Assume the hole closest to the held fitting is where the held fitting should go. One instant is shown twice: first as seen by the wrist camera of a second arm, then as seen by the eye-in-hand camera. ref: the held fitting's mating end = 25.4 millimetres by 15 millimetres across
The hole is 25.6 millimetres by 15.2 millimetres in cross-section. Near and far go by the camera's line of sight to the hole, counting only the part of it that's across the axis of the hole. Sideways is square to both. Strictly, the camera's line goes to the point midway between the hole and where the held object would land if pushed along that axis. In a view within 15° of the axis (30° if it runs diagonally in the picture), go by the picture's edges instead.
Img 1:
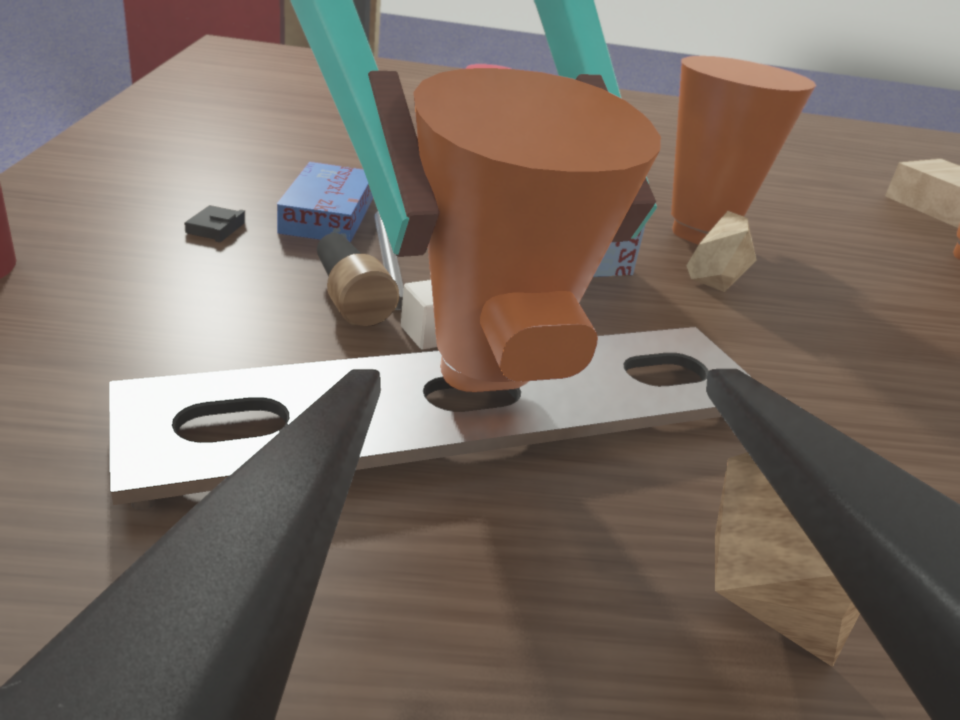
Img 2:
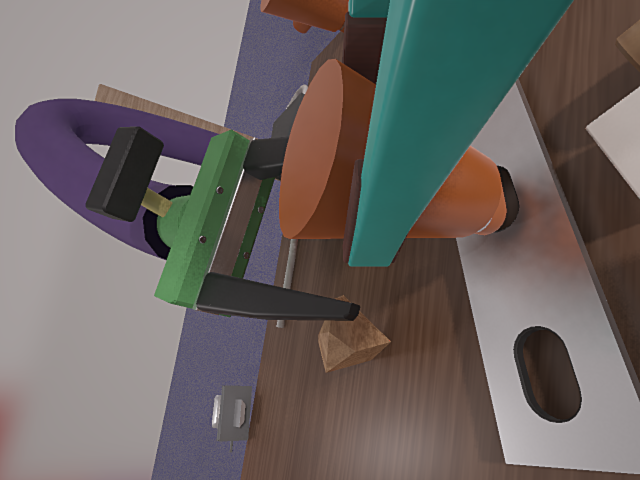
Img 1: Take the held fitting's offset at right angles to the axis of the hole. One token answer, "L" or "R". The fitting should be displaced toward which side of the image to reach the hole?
L

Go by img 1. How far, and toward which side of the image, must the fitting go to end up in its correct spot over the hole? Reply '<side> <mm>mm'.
left 3.0mm

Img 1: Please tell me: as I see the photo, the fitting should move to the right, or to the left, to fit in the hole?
To the left

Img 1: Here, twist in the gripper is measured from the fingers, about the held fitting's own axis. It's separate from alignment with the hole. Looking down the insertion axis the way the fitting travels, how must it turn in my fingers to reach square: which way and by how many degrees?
Counterclockwise, 5 degrees

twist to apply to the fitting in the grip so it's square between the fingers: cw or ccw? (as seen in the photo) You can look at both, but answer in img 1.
ccw

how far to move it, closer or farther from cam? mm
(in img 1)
closer, 1.8 mm

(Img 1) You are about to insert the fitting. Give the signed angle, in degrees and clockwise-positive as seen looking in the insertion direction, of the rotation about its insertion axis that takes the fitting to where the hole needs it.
-5°

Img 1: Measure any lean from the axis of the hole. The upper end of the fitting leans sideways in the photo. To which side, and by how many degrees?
Right, 2°

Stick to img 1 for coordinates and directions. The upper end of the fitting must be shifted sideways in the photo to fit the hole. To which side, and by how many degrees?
Left, 2°

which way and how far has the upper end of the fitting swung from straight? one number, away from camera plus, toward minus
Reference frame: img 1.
-7°
